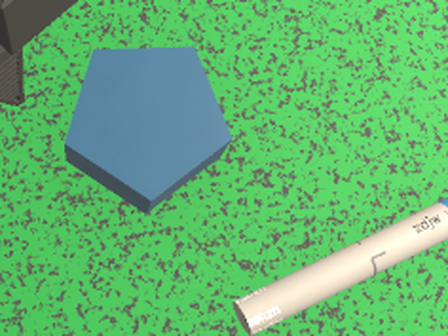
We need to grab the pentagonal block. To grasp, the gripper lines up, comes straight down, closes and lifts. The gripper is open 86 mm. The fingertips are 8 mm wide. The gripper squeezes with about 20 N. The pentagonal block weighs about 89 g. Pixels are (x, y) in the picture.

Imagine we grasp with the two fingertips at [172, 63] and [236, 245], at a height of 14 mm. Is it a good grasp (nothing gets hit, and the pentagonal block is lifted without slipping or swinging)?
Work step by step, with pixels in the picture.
Way in: a finger hits the pentagonal block at [185, 48].
Answer: No
